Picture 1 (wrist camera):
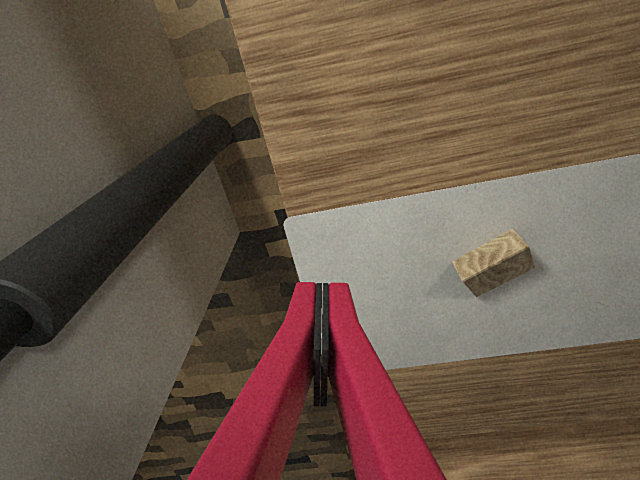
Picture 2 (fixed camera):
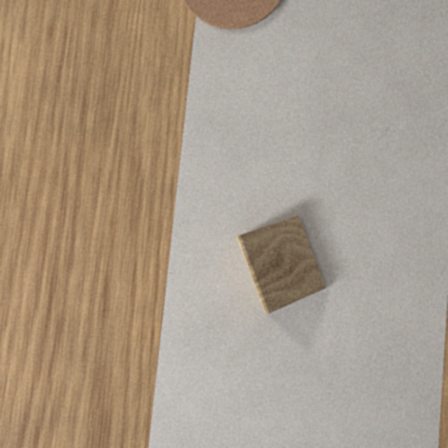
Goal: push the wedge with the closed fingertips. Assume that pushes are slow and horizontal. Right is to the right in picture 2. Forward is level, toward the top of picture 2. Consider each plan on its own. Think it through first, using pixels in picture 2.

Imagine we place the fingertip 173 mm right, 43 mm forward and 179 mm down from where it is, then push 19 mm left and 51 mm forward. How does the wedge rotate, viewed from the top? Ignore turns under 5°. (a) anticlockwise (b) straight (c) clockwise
Center of mass: (273, 265)
Path: (311, 365) to (284, 293)
Looking along the push, its line passes 1 mm right of the center of mass.
That leaves almost no lever to turn it.
Answer: b

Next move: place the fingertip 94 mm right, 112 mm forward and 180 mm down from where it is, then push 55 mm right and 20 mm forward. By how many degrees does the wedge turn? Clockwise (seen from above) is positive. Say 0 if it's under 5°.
Center of mass: (273, 265)
Path: (202, 269) to (277, 241)
Looking along the push, its line passes 16 mm left of the center of mass.
Pushing on the left turns it clockwise.
Answer: 49

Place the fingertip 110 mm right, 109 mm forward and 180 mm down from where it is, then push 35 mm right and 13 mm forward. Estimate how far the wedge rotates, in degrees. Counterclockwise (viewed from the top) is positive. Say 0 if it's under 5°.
Center of mass: (273, 265)
Path: (224, 272) to (272, 255)
Looking along the push, its line passes 8 mm left of the center of mass.
Pushing on the left turns it clockwise.
Answer: -38

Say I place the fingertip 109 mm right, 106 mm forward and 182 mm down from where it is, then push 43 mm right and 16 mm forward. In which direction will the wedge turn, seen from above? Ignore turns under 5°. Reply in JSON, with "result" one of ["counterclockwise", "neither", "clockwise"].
Center of mass: (273, 265)
Path: (222, 276) to (281, 255)
Looking along the push, its line passes 5 mm left of the center of mass.
Pushing on the left turns it clockwise.
Answer: {"result": "clockwise"}
